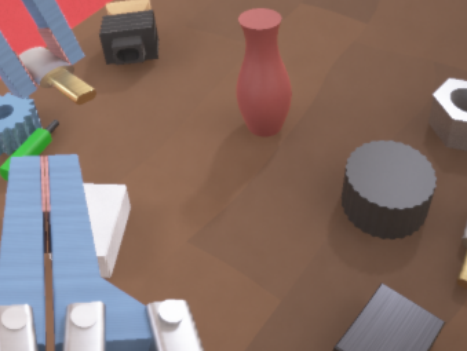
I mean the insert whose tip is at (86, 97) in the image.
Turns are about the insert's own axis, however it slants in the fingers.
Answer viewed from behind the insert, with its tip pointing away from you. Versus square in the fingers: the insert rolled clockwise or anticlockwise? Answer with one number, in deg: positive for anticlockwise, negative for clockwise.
13.2

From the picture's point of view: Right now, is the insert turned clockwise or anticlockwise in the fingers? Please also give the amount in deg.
Clockwise, 13.2 deg

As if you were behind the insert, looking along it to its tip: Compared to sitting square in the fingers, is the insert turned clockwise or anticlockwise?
Anticlockwise

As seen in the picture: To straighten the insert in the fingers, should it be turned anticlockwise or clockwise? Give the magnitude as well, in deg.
Anticlockwise, 13.2 deg
